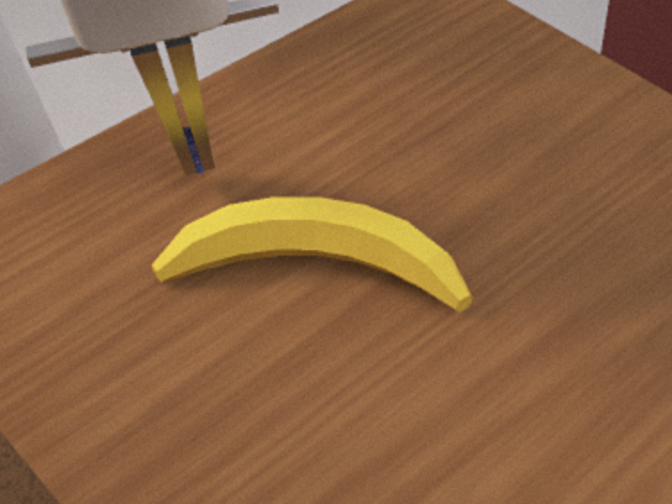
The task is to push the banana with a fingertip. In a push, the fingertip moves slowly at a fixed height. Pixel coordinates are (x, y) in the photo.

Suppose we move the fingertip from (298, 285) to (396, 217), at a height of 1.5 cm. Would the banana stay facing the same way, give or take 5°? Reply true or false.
false

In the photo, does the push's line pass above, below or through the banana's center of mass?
Below it

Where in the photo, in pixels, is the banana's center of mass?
(317, 240)

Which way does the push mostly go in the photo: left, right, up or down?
right
